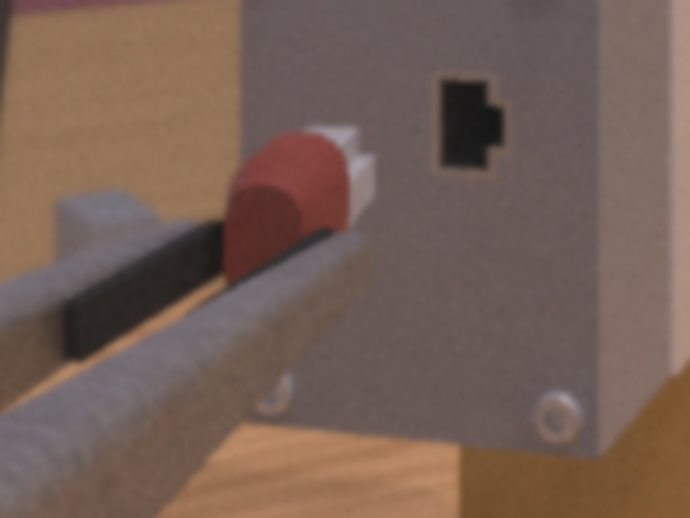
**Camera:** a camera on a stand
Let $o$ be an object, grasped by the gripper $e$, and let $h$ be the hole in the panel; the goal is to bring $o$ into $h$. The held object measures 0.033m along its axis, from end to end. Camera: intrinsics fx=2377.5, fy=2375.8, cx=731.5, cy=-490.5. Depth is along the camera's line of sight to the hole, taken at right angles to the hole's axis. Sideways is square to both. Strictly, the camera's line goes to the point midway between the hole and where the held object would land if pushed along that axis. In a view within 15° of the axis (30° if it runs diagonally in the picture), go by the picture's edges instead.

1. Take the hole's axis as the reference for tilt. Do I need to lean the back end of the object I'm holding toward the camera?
No.
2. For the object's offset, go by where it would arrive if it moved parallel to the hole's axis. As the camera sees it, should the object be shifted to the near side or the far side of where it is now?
the near side
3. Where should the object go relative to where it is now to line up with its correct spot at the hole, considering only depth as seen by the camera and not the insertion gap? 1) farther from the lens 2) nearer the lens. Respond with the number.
2
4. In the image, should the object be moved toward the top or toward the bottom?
Bottom
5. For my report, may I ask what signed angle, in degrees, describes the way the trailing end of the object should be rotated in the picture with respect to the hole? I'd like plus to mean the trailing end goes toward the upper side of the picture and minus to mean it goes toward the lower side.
+5°
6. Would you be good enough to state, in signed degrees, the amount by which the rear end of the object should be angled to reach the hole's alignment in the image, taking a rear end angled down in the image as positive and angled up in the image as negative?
-5°
